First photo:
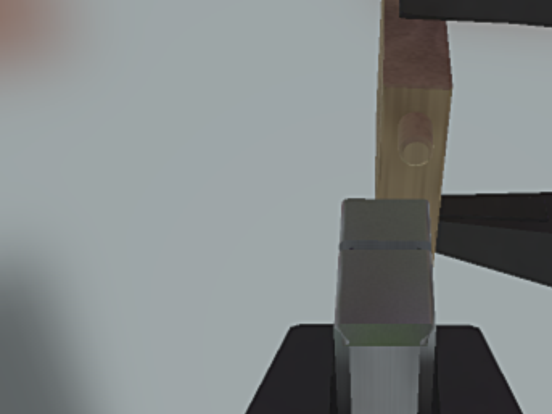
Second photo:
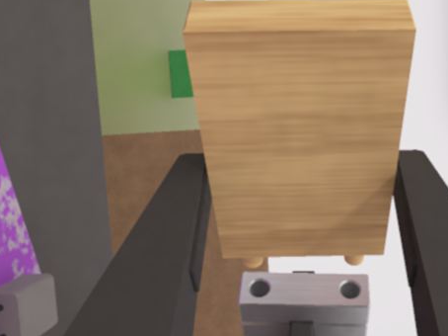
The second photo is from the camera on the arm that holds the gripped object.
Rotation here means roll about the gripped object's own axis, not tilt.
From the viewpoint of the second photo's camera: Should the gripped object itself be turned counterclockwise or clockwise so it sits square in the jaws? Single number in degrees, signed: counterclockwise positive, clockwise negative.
0
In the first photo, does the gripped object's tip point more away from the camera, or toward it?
toward
